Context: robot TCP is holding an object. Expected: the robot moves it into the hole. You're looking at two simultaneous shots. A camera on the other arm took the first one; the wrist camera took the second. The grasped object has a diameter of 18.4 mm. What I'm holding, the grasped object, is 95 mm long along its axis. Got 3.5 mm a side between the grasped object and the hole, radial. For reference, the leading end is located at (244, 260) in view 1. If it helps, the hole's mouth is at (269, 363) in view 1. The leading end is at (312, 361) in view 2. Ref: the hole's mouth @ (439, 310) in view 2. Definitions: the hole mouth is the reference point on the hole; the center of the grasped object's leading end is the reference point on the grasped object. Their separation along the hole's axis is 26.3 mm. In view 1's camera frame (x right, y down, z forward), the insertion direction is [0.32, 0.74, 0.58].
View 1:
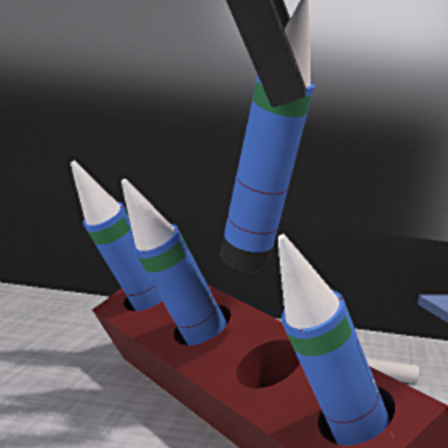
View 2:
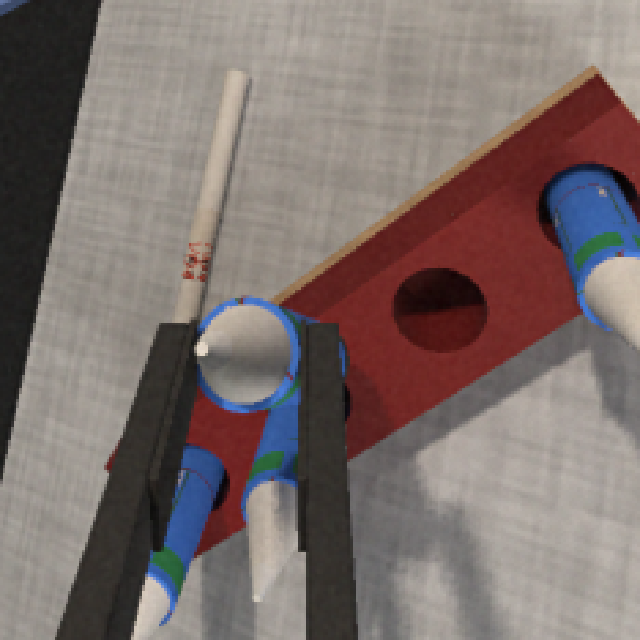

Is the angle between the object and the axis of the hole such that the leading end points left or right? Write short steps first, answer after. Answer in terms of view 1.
Leading end at (244, 260)
50 mm back along its center line: (273, 135)
If it were straight, that would be at (187, 140)
The difference has a component of 79.2 px right
At about 2.98 px/mm, that's 79.2 / 2.98 = 26.6 mm
Its tail end leans asin(26.6 / 50) = 32° that way, so its leading end points left
Answer: left
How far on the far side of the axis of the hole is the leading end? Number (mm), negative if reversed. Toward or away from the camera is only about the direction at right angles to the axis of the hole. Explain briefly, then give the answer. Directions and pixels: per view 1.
View 1: leading end at (244, 260), hole at (269, 363)
View 2: leading end at (312, 361), hole at (439, 310)
Let g be the gap along the axis, d the offset away from view 1's camera, and s the offset to the right in view 1
s ≈ 8.1 mm
In view 1 it looks 38.6 mm out along the axis: 0.8 g + 0.6 d - 0.01 s = 38.6
In view 2 it looks -30.6 mm across the axis (right is positive): -0.96 d - 0.28 s = -30.6
Solving: g = 26.2 mm, d = 29.5 mm
Answer: 29.5
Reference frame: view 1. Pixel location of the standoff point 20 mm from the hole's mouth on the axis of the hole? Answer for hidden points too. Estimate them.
(248, 321)
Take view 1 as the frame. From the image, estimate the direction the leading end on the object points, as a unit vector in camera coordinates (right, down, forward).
[-0.25, 0.79, 0.57]
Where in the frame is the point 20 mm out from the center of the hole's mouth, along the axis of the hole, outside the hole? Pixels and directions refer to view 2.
(439, 351)
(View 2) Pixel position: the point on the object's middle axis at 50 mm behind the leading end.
(269, 356)
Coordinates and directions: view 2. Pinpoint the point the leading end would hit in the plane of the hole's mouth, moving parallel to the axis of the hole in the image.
(326, 307)
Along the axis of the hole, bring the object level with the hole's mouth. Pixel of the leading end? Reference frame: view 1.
(269, 313)
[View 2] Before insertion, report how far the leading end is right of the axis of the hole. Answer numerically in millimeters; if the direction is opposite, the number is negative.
-30.3
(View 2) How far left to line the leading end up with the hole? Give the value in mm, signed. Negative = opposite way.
-30.3
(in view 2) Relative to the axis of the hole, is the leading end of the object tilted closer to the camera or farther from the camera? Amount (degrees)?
farther, 33°
